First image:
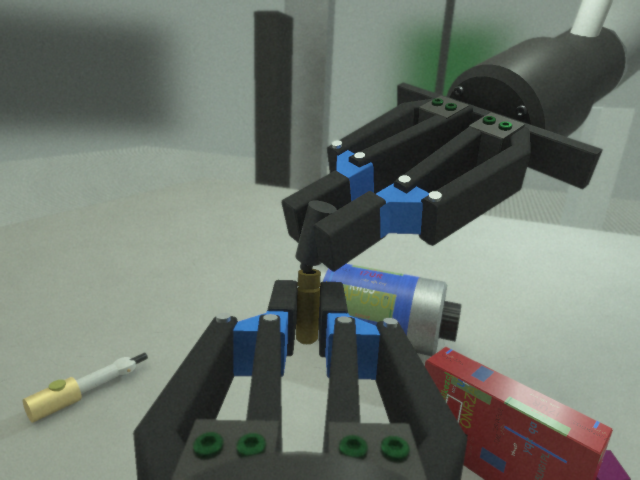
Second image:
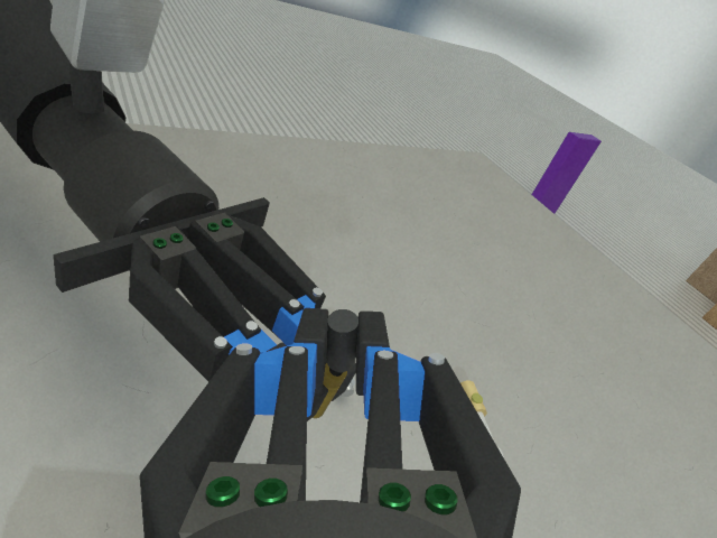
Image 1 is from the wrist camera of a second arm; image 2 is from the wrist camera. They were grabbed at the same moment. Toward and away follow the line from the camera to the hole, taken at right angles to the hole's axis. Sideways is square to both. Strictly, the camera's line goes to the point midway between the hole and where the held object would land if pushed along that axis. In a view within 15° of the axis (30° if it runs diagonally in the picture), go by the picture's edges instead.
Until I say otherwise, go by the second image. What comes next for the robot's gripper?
Tilt the grasped insert's rear end 16 degrees right and 7 degrees to the far side, pivoting on its tip. Move the grasped insert 1 mm left and 1 mm to the near side. Then guide it straight in.
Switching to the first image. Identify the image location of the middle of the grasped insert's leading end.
(305, 268)
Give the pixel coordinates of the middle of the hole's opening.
(309, 271)
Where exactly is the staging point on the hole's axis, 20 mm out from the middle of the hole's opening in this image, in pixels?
(311, 223)
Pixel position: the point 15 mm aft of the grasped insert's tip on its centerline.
(314, 236)
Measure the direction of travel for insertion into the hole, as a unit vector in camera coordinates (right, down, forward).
[-0.05, 0.97, 0.24]
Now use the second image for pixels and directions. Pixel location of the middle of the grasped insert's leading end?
(340, 367)
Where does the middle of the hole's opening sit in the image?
(335, 370)
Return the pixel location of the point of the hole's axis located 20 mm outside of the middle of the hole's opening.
(353, 339)
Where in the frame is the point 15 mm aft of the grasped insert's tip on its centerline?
(341, 343)
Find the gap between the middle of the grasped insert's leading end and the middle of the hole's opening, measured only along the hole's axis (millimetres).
1
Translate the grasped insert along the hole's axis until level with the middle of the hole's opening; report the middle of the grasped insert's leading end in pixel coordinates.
(339, 369)
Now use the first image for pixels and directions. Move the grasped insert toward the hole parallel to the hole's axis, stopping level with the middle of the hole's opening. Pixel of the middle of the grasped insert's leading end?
(305, 271)
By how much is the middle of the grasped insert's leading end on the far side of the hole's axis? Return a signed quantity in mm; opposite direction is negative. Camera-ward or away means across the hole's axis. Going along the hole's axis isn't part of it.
+1
